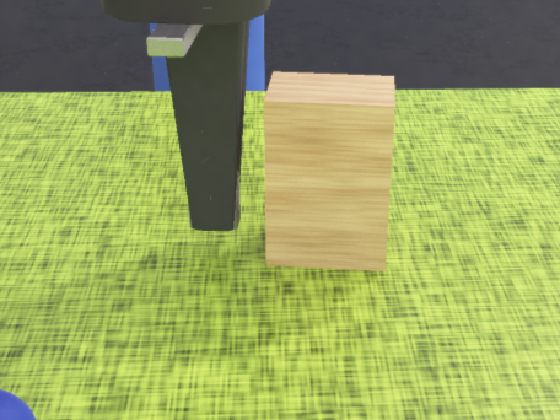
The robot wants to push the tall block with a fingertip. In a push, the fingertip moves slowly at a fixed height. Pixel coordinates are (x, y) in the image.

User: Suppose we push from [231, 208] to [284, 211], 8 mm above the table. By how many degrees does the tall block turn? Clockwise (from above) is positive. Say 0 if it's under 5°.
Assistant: 11
